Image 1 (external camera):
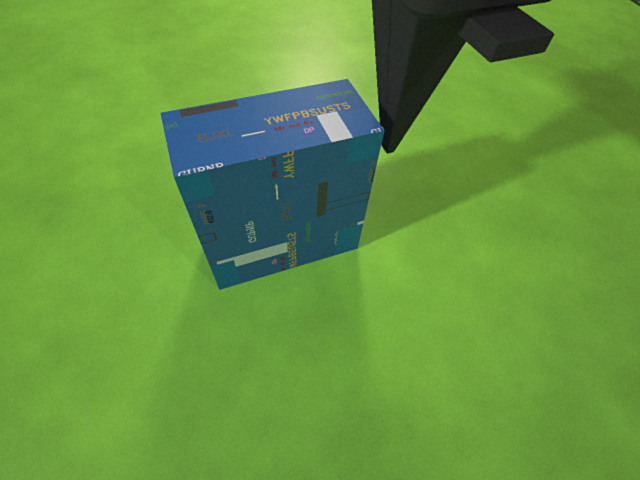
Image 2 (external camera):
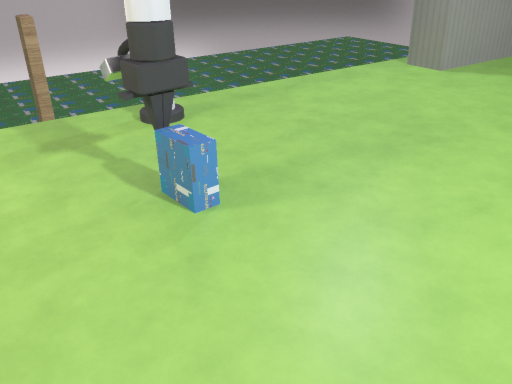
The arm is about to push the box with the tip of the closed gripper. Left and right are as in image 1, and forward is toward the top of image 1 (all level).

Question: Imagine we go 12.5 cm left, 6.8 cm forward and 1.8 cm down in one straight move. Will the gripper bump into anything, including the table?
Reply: Yes.
